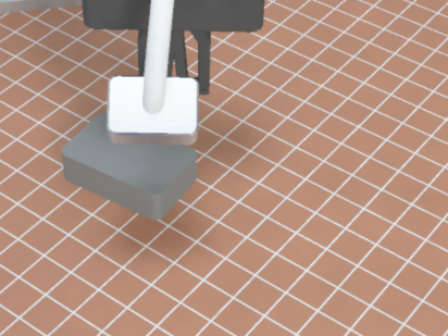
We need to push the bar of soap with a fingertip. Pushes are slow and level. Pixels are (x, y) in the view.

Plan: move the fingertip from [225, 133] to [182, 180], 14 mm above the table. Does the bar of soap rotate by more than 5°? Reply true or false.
true
